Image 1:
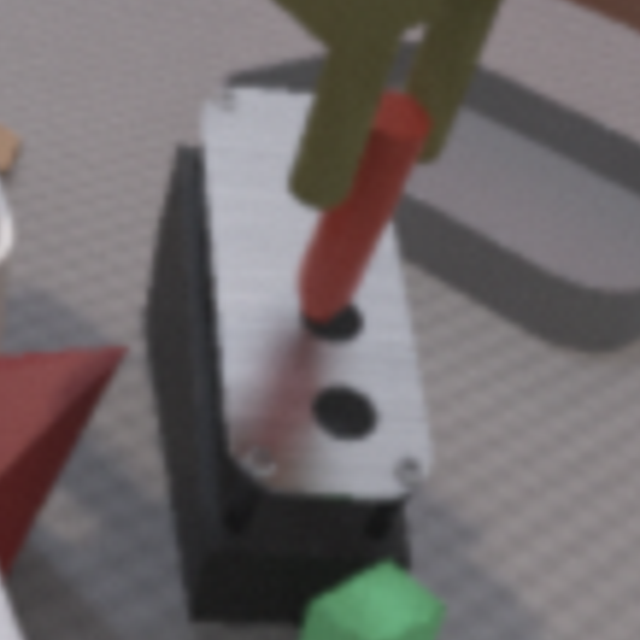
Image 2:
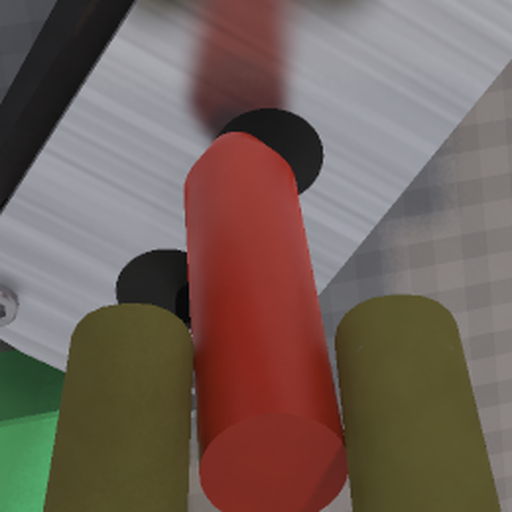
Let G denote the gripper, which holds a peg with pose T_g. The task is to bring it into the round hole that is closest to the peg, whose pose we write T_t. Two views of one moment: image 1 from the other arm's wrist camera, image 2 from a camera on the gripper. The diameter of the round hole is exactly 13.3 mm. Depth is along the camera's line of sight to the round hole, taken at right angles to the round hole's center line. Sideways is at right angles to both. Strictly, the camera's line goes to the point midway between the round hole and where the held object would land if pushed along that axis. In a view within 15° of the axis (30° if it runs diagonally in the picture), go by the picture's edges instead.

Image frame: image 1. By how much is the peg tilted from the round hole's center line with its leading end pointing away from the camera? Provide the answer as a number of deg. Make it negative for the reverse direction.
-2.5

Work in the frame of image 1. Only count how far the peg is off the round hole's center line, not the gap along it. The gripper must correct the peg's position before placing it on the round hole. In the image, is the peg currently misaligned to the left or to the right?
To the left

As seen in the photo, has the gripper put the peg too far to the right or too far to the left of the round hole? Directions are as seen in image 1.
It has put it too far to the left.

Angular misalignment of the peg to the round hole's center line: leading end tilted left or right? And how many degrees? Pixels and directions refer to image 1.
Left, 1.4 degrees

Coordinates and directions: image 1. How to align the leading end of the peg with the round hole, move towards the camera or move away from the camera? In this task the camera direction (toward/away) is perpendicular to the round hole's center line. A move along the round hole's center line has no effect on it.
Away

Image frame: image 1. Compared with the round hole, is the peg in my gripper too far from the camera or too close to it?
It's too close to the camera.
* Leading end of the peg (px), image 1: [315, 307]
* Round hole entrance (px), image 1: [332, 317]
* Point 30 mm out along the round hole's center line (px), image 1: [372, 216]
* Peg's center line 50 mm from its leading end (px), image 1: [394, 121]
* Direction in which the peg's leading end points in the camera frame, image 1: [-0.15, 0.56, 0.81]
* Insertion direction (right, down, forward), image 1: [-0.11, 0.54, 0.84]
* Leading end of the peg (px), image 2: [235, 157]
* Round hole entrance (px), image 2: [267, 157]
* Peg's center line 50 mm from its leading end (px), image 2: [272, 456]
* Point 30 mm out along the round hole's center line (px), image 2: [277, 310]
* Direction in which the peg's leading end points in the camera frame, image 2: [-0.05, -0.52, 0.85]
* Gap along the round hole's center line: 3.1 mm
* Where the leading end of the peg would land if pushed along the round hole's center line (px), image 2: [235, 143]
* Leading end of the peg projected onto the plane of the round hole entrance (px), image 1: [311, 317]

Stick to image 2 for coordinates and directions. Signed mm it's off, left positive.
3.7 mm

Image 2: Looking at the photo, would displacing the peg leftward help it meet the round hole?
No
